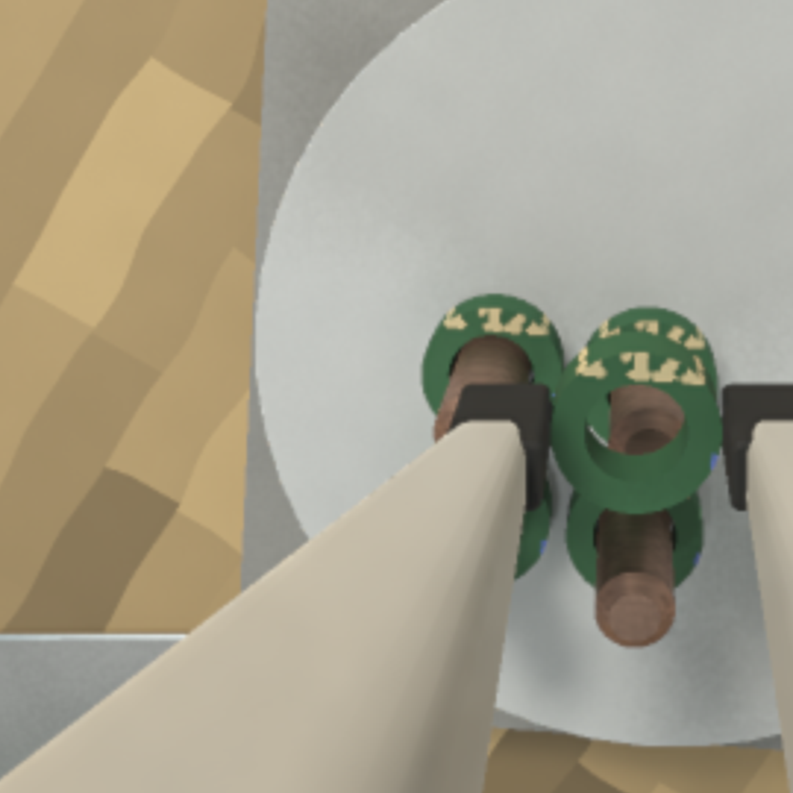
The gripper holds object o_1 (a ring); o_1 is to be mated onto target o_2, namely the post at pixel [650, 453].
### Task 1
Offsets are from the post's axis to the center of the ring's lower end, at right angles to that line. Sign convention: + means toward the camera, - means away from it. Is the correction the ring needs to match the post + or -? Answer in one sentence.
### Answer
The correction is -.
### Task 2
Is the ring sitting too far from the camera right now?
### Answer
No
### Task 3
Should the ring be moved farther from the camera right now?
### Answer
Yes
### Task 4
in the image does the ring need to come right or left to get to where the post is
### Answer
right
